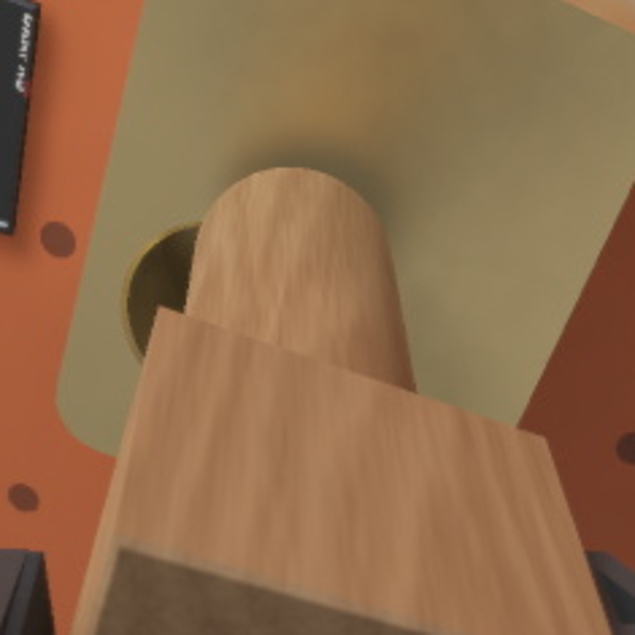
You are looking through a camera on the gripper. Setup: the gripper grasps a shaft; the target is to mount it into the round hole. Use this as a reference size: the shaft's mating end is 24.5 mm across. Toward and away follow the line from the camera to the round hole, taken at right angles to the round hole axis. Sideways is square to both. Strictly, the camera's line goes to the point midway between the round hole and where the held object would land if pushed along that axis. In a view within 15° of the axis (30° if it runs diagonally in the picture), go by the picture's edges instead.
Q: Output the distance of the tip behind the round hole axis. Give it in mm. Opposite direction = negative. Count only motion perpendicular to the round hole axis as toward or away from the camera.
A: -13.5
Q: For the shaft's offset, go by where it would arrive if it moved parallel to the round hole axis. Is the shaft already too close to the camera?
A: Yes
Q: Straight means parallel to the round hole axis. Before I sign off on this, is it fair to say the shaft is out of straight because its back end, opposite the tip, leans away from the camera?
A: No
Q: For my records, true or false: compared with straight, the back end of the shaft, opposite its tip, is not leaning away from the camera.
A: True
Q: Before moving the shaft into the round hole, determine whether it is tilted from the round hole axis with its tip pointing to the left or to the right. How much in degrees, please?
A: Left, 5.2°
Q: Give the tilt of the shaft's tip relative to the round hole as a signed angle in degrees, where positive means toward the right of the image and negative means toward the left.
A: -5.2°
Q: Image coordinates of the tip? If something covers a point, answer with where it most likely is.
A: (294, 265)
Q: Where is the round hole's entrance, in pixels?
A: (220, 322)
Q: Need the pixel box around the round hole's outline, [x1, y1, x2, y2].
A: [126, 227, 314, 408]
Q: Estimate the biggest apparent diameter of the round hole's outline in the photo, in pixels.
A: 196 px
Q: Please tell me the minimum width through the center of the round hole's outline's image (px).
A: 171 px
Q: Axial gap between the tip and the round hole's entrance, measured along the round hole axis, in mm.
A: 5.7 mm
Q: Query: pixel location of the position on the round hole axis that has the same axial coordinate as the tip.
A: (214, 340)
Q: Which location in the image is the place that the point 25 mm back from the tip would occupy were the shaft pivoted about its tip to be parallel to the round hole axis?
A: (269, 352)
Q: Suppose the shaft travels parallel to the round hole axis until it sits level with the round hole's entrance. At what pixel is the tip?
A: (299, 248)
